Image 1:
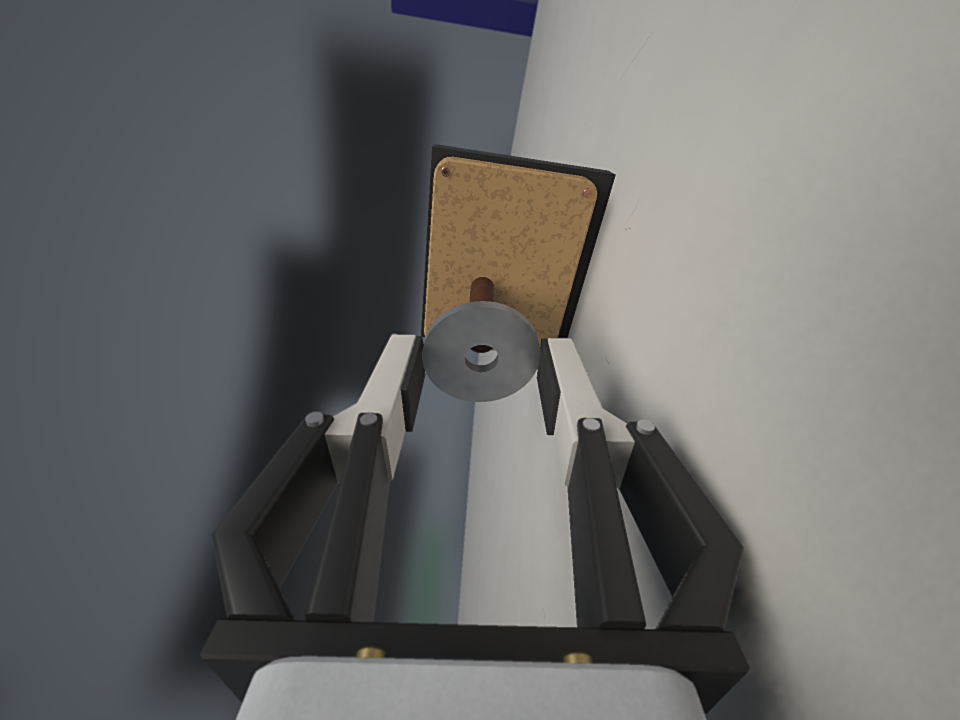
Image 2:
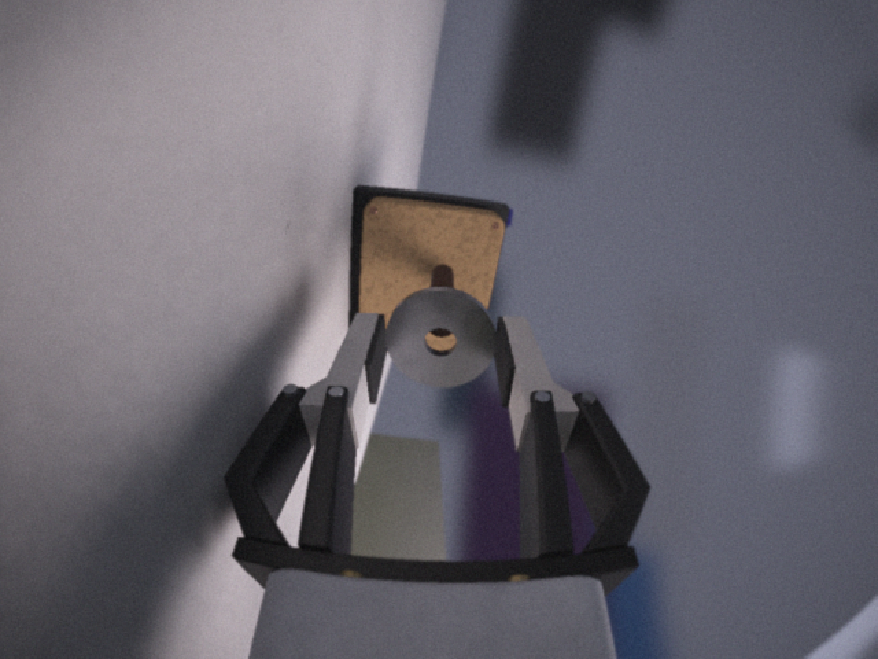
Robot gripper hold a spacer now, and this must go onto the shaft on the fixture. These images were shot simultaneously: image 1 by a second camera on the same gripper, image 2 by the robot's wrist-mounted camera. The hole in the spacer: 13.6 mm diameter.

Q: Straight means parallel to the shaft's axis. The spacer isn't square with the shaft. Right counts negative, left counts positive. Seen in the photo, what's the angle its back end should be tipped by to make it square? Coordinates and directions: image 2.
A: -3°
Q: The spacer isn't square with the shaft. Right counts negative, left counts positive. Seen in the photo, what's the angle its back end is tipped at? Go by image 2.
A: 3°
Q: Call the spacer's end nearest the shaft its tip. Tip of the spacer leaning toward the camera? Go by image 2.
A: No
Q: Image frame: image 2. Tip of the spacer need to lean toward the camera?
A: Yes
